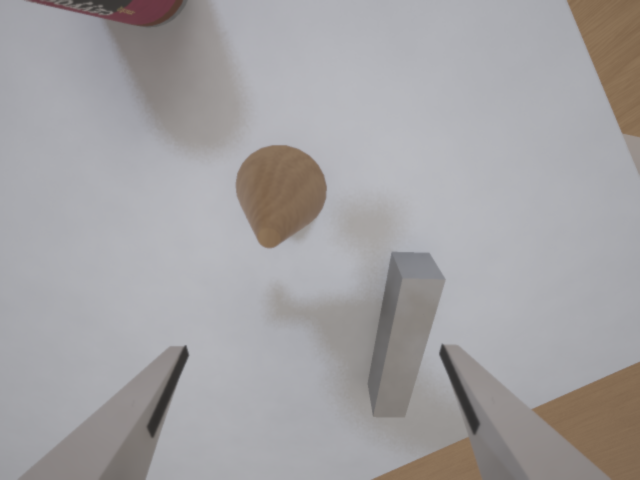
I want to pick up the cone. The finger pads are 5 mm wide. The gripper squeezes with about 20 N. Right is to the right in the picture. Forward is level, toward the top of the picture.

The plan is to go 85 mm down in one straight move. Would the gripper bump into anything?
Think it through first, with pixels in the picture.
Path of the gripper's tip: [314, 349] to [314, 231]
Height above the table: 115 mm to 30 mm
Nothing is in the way.
Answer: No
